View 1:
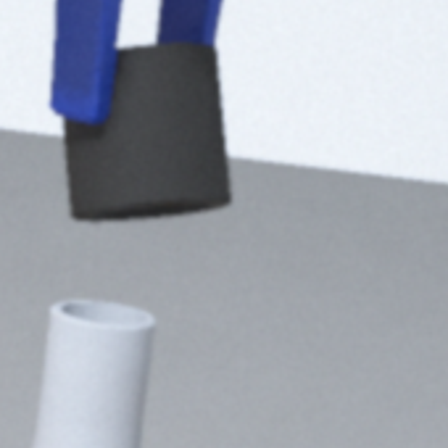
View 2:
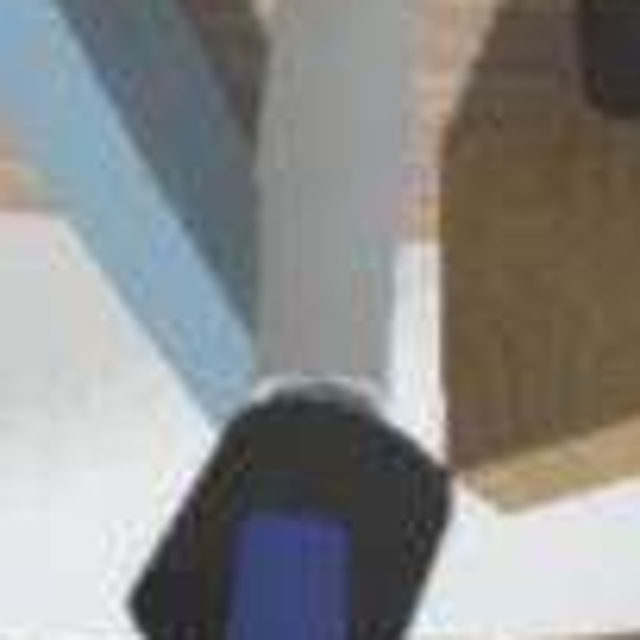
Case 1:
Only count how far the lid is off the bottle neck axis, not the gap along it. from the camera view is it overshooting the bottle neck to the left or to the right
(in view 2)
to the right
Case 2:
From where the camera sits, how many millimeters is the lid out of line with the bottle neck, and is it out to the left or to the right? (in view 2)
1.4 mm, to the right
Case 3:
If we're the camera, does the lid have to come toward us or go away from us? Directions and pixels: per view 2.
away from us
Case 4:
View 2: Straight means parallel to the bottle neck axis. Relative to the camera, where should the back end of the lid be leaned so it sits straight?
Away from the camera
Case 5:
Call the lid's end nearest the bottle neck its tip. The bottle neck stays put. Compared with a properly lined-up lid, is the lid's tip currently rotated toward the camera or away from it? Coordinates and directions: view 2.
The tip is rotated 12° away from the camera.
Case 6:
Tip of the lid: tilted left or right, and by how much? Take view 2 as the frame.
Right by 17°
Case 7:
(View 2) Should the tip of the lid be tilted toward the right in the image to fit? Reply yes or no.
no
